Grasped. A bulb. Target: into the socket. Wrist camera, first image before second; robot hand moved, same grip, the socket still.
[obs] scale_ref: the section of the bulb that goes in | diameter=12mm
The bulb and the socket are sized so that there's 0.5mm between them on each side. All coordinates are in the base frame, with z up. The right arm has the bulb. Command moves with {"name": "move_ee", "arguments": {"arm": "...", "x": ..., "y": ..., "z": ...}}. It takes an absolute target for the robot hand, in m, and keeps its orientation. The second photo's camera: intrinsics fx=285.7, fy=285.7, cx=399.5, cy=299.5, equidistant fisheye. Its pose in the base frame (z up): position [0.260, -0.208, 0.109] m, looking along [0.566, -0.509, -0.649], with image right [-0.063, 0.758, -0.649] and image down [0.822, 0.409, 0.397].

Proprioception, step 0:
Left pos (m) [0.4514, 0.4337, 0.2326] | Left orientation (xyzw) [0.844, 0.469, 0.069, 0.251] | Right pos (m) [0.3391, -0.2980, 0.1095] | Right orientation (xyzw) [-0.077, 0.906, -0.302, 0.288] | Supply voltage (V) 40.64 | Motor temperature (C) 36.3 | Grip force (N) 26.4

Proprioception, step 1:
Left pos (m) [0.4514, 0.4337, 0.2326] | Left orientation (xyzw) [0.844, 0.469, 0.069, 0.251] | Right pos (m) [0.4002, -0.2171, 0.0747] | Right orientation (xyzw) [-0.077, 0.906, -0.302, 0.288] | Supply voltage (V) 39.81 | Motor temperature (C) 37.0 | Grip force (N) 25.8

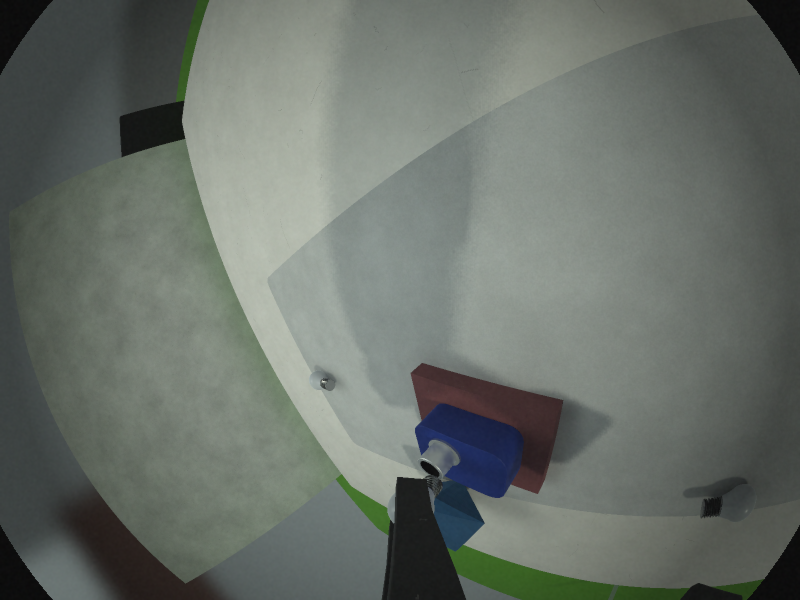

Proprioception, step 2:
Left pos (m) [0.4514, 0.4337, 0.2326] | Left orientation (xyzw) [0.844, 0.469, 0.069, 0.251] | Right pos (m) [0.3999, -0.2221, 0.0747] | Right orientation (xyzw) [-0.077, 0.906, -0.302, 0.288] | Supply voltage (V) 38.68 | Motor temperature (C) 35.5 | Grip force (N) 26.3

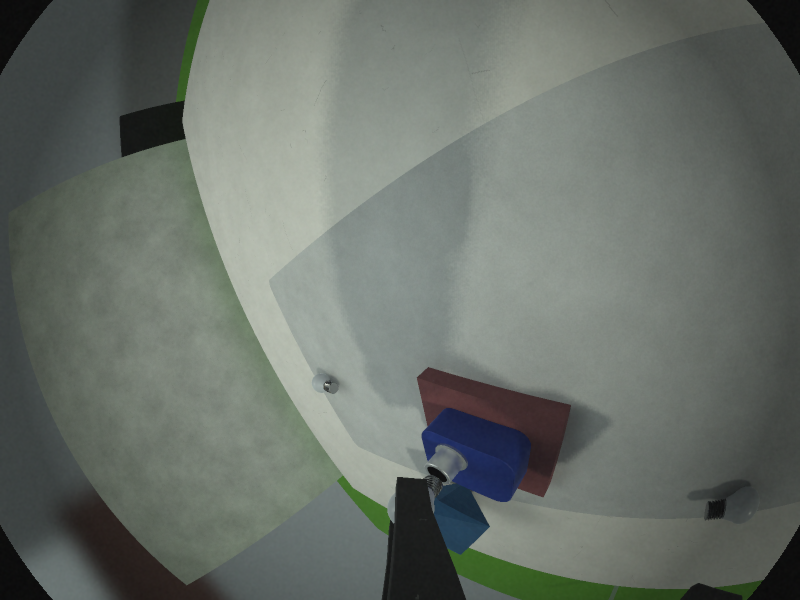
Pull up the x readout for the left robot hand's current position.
0.4514
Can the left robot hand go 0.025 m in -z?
{"name": "move_ee", "arguments": {"arm": "left", "x": 0.4514, "y": 0.4337, "z": 0.2076}}
